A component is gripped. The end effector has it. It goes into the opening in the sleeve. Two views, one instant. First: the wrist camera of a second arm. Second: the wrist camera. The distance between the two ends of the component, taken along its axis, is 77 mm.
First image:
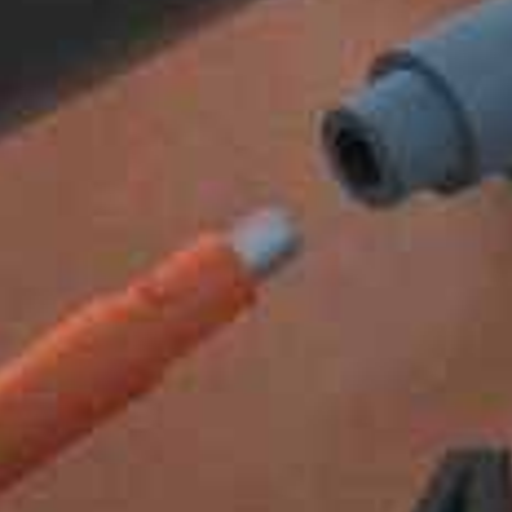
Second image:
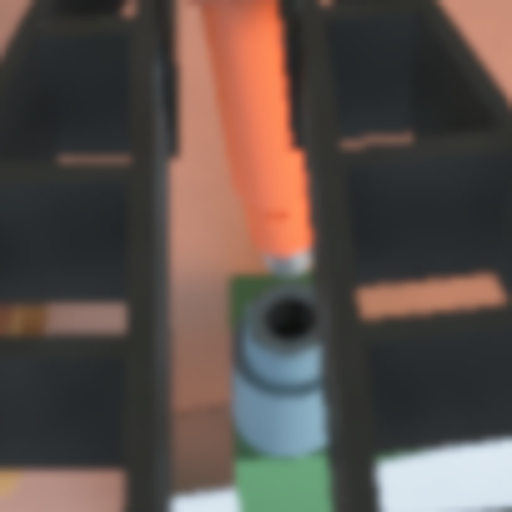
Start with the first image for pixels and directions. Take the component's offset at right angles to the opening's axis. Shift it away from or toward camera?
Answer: Toward

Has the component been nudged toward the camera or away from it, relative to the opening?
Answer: Away from it

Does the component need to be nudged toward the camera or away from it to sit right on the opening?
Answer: Toward it

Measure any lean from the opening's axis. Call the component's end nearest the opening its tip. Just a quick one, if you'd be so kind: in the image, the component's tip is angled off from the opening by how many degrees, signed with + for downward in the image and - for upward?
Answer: -5°

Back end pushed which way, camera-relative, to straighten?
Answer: Away from the camera.

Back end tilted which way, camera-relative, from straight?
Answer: Toward the camera.

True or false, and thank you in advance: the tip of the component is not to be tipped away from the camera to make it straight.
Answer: True

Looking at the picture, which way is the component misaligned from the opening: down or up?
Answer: Down

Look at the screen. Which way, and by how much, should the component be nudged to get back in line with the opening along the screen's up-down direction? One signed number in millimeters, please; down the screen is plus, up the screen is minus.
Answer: -2.3 mm

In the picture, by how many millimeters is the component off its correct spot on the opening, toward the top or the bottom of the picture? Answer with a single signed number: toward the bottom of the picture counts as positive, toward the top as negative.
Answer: +2.3 mm
